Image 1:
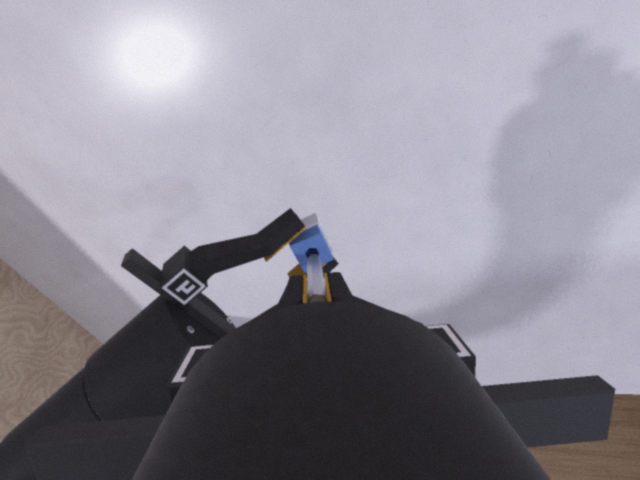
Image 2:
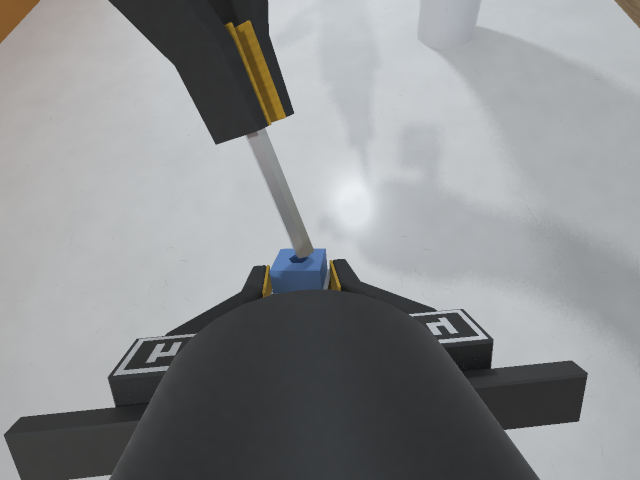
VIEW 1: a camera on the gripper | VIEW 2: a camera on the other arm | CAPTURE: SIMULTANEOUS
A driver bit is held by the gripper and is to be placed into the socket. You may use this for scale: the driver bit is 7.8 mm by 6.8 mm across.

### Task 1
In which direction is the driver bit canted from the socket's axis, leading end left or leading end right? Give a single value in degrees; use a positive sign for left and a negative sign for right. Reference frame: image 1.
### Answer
-3.0

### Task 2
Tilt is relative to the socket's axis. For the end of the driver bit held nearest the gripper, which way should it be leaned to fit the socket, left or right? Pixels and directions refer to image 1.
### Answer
right

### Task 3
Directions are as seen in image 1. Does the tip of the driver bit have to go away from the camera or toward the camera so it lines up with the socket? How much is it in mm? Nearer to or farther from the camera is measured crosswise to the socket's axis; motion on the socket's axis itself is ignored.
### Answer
3.1 mm toward

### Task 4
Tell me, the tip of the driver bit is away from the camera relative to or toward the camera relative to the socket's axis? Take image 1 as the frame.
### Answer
away

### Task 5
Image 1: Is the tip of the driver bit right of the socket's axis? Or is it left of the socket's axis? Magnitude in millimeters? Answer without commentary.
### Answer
0.1 mm right

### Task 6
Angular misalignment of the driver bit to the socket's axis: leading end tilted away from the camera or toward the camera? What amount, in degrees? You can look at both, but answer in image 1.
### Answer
14.7° away

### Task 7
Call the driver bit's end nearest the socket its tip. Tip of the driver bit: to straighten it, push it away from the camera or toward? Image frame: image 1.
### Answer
Toward
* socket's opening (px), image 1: (312, 253)
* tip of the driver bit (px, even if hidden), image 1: (314, 260)
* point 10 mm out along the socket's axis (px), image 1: (314, 262)
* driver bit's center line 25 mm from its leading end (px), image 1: (315, 275)
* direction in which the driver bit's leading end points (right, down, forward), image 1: [-0.05, -0.26, 0.96]
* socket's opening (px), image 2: (298, 258)
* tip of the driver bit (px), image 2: (305, 254)
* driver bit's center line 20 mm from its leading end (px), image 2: (286, 208)
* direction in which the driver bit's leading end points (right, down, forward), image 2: [0.33, 0.86, 0.40]
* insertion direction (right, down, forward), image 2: [0.08, 0.89, 0.45]
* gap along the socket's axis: 2.2 mm
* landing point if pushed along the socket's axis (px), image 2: (306, 259)
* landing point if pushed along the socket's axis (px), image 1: (313, 258)
